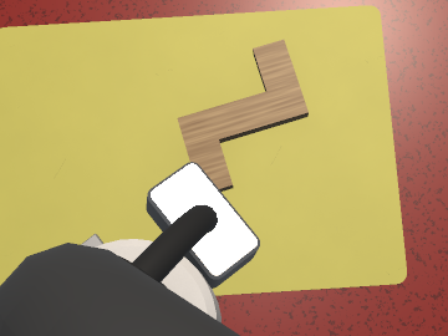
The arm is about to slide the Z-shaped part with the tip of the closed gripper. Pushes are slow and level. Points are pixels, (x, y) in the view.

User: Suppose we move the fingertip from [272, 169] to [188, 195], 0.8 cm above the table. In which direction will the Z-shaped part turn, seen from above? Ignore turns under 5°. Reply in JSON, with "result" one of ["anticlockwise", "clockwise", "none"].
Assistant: {"result": "clockwise"}
